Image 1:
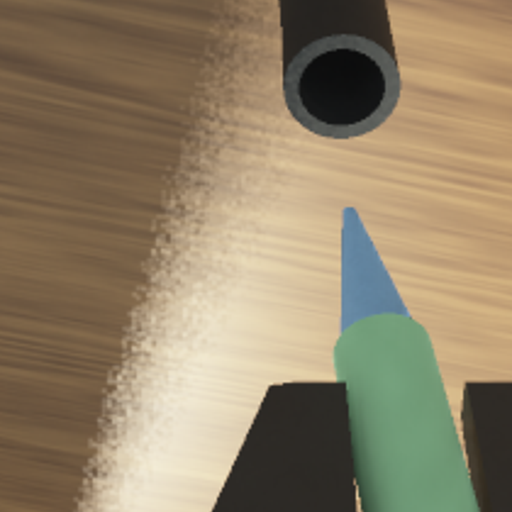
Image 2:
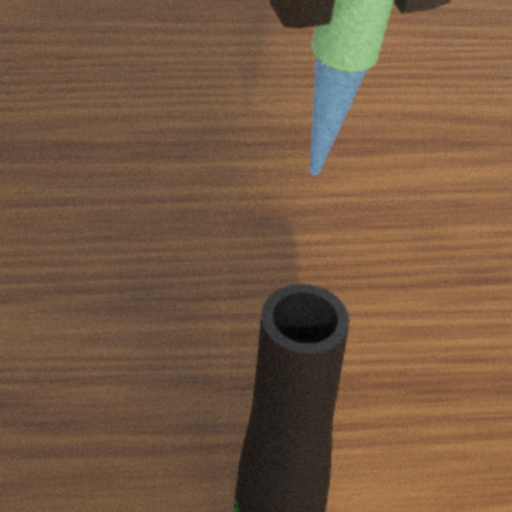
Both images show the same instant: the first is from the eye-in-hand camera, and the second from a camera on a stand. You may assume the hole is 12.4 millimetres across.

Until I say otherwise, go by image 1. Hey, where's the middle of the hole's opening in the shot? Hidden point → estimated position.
(341, 87)
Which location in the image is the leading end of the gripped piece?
(349, 212)
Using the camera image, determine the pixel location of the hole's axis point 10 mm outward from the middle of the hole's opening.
(345, 121)
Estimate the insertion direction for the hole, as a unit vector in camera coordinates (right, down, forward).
[0.00, -0.52, 0.86]
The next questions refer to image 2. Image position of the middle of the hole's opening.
(305, 317)
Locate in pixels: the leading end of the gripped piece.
(314, 171)
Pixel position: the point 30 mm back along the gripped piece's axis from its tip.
(349, 30)
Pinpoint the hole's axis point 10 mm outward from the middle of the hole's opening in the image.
(310, 281)
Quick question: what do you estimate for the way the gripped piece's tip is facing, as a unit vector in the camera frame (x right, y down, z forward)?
[-0.14, 0.78, 0.60]
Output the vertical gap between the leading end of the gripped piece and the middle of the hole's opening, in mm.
36.1 mm
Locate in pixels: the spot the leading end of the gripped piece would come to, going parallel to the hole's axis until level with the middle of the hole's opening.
(296, 311)
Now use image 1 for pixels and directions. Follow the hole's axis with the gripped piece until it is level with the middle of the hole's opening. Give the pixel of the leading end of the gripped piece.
(334, 76)
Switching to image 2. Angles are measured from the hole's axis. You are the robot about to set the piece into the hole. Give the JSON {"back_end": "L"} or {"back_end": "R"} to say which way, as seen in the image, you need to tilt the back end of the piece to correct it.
{"back_end": "L"}
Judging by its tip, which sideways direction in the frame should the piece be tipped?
Right
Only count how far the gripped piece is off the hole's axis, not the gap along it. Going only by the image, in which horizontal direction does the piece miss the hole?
Leftward
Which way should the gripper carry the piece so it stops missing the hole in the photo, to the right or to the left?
It should carry it to the right.
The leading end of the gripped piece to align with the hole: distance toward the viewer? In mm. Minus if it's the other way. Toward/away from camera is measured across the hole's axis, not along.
1.2
